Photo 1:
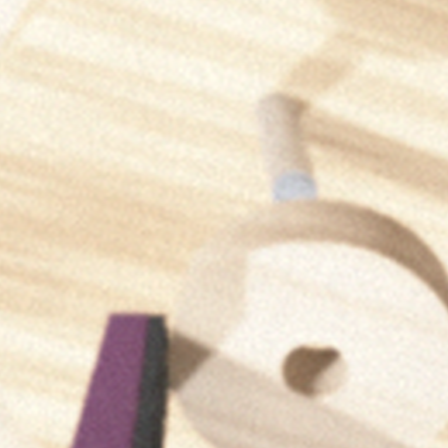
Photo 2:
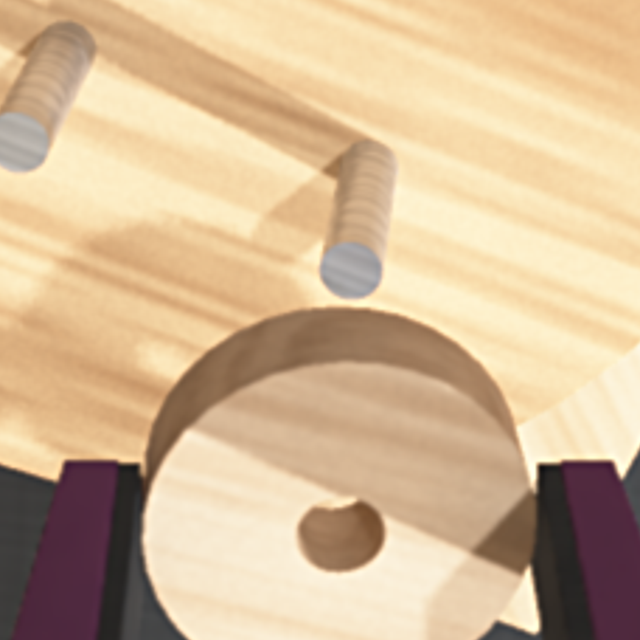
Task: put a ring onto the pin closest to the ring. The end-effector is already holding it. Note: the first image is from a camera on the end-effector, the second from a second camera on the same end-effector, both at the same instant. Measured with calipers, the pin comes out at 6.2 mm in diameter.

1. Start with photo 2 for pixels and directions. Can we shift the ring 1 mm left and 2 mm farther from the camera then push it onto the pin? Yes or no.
No. That move goes the wrong way. Tilt the ring's tail end 9° left, pivoting on its leading end. Move the ring 1 mm left and 2 mm closer to the camera. Then slide it straight on.
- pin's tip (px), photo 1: [294, 192]
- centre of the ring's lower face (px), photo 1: [318, 320]
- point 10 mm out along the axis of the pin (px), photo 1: [303, 230]
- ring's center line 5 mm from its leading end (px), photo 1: [316, 346]
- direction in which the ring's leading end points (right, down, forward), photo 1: [0.06, -0.54, 0.84]
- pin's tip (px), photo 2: [350, 271]
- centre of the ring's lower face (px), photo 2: [332, 471]
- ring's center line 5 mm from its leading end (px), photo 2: [336, 504]
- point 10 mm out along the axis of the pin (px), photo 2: [342, 320]
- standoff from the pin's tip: 33 mm
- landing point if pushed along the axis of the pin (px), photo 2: [362, 288]
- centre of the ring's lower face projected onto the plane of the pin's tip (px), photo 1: [286, 180]
